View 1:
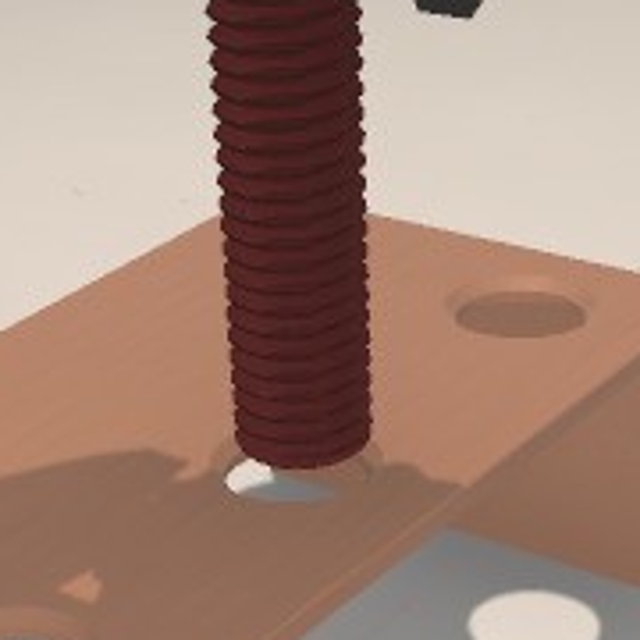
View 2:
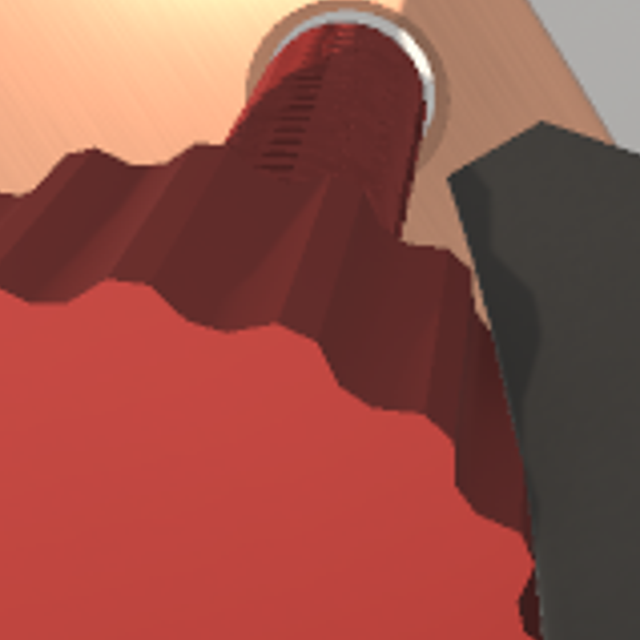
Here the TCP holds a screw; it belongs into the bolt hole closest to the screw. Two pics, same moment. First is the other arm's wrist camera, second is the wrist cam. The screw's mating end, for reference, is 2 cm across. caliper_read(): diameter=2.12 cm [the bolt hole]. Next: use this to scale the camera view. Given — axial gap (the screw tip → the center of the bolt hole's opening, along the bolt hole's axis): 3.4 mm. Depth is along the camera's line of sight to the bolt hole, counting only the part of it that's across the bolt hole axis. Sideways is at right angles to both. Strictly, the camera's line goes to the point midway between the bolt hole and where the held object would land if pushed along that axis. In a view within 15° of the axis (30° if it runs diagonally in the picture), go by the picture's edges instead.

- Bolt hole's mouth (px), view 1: (296, 459)
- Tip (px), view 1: (303, 437)
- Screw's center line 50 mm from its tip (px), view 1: (287, 96)
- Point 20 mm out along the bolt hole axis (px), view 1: (293, 331)
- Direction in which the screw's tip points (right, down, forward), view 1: [0.10, 0.79, 0.60]
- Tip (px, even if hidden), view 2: (345, 98)
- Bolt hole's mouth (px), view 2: (346, 99)
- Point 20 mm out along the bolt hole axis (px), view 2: (320, 151)
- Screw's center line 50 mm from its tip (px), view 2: (274, 281)
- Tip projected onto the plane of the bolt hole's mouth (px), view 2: (349, 91)
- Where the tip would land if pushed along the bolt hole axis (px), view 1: (304, 459)
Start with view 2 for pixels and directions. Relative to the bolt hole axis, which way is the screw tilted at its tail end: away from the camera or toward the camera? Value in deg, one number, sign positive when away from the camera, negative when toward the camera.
1
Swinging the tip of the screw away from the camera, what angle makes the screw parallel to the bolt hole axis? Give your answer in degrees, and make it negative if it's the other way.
1
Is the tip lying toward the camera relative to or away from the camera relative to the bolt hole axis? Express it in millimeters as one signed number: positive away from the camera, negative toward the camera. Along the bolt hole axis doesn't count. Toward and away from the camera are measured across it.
-1.1
